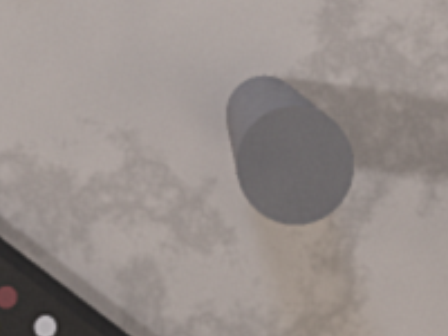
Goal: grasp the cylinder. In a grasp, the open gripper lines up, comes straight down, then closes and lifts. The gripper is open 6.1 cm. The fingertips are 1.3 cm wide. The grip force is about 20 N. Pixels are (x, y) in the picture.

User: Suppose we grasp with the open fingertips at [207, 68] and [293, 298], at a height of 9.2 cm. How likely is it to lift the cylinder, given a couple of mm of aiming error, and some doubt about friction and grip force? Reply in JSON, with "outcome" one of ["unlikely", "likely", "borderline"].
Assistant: {"outcome": "borderline"}
